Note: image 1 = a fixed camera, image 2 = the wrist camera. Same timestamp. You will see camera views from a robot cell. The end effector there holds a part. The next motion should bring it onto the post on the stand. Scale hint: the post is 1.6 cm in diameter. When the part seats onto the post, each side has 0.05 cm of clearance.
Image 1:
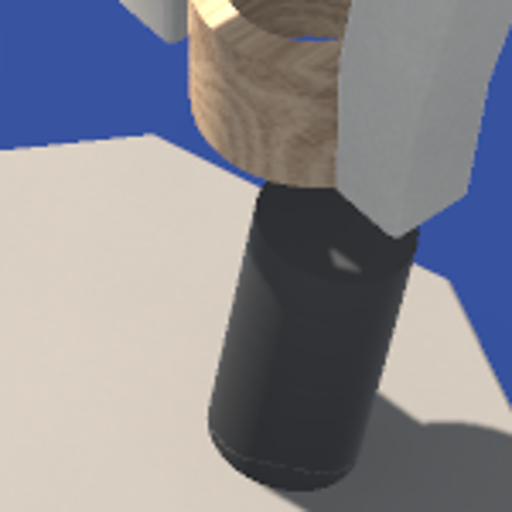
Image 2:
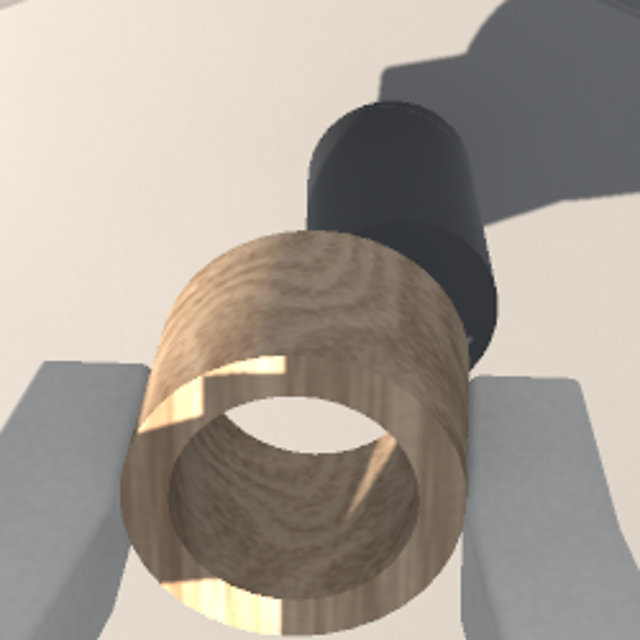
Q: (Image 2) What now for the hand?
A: Swing the part's back end 5° right and 8° closer to the camera, pivoting on its leading end. Shift the part 7 mm right and 1 mm farther from the camera. Then guide it straight on.
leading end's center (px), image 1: (312, 99)
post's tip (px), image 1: (336, 221)
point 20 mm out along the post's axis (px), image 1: (373, 74)
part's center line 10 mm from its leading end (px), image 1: (312, 26)
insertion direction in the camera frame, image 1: [-0.06, 0.80, 0.60]
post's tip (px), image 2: (401, 311)
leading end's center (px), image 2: (315, 361)
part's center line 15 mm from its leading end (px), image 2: (296, 486)
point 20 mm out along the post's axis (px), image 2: (411, 428)
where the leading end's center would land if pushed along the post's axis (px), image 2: (316, 305)
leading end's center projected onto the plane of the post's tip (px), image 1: (294, 173)
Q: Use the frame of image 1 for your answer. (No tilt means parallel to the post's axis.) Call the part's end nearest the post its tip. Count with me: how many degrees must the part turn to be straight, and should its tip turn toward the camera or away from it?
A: 4 degrees, toward the camera.
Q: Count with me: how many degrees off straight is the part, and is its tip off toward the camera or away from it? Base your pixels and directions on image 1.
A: 4 degrees, away from the camera.
